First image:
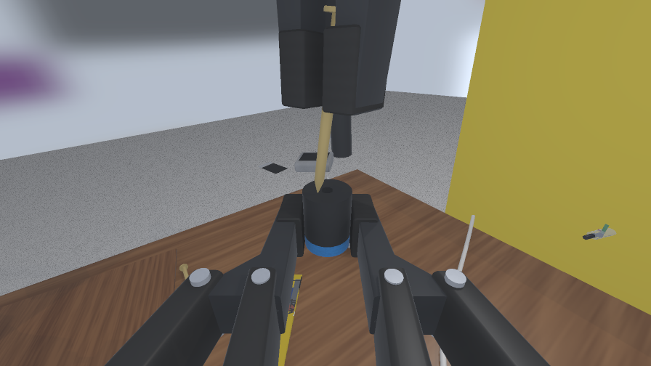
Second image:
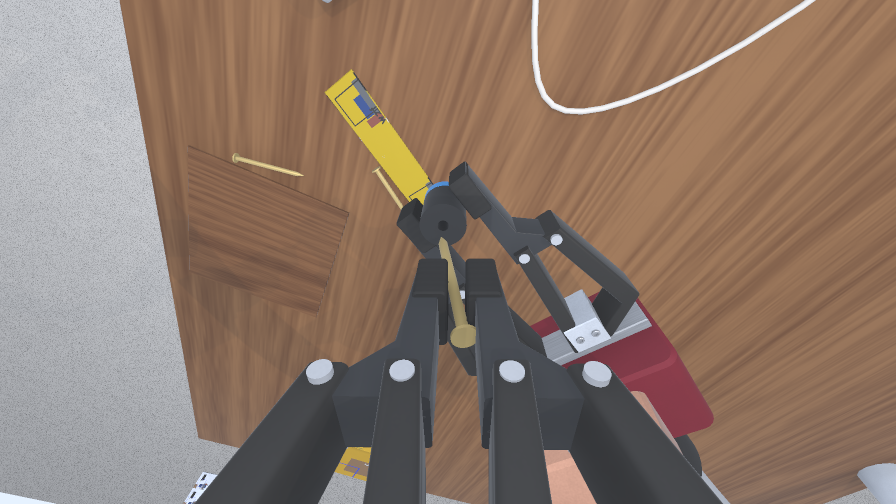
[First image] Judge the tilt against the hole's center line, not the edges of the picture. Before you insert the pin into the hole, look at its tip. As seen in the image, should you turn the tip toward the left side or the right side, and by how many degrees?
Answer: The right side, 7 degrees
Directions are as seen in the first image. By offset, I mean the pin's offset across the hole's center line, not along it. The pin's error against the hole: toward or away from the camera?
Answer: Toward
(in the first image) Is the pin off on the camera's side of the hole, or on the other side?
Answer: the camera's side
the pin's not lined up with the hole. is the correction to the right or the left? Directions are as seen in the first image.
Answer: to the right
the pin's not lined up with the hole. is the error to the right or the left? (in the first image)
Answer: to the left
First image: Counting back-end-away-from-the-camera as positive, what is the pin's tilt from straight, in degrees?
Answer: -6 degrees
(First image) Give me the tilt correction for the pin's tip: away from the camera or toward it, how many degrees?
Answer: Toward the camera, 6°
